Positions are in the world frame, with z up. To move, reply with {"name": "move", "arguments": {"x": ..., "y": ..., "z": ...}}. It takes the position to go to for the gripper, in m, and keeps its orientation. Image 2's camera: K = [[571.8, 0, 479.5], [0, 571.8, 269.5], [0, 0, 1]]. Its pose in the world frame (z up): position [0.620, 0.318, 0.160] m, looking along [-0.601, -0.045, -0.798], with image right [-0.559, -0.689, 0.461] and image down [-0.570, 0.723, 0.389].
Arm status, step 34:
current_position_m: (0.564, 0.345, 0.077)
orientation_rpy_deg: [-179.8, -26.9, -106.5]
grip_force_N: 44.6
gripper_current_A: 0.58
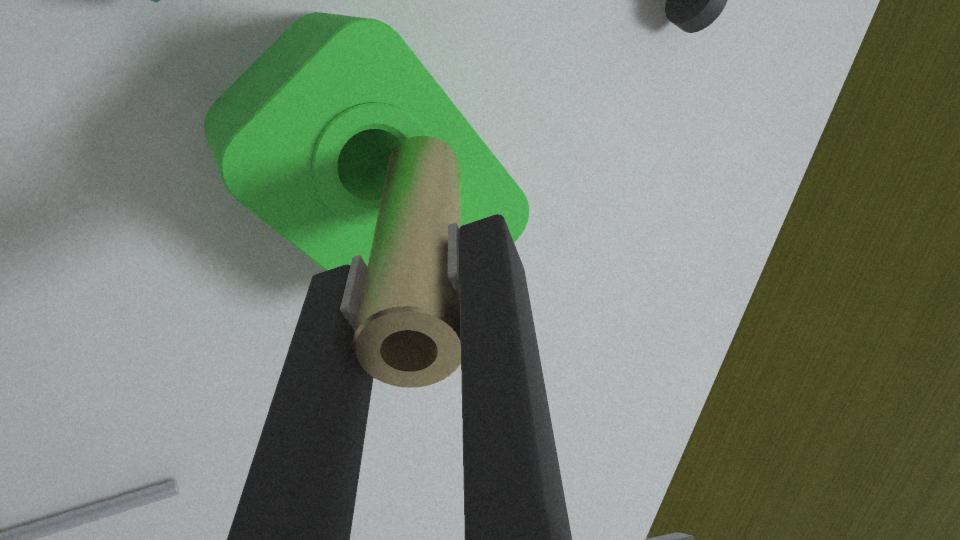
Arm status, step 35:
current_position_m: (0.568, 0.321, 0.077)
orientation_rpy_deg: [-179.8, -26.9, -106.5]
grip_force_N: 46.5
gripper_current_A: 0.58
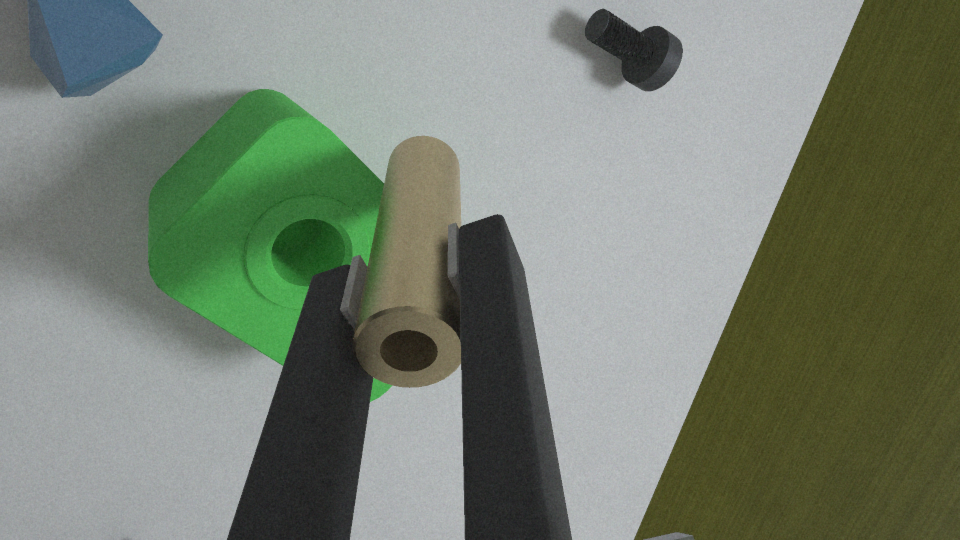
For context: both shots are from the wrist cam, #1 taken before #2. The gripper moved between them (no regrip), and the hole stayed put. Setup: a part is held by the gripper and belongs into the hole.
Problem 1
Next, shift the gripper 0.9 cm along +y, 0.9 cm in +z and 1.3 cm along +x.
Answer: {"name": "move", "arguments": {"x": 0.581, "y": 0.330, "z": 0.086}}
